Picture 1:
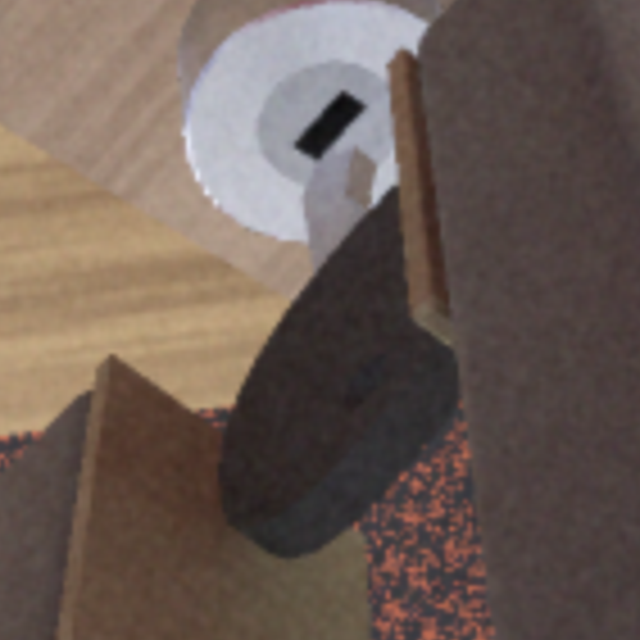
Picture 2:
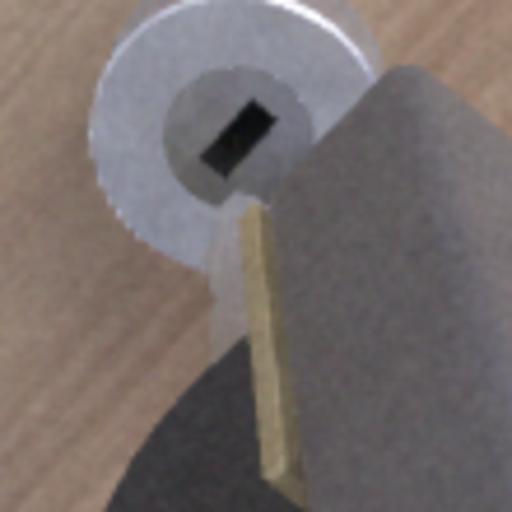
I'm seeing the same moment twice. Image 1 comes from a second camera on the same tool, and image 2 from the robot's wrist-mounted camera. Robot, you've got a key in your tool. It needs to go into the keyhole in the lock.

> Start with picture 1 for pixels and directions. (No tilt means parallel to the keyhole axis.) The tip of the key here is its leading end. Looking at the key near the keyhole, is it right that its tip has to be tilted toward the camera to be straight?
Yes
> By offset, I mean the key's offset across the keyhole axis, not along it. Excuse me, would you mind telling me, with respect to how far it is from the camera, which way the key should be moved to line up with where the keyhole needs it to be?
Farther from the camera
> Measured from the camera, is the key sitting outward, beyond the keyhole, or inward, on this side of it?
Inward
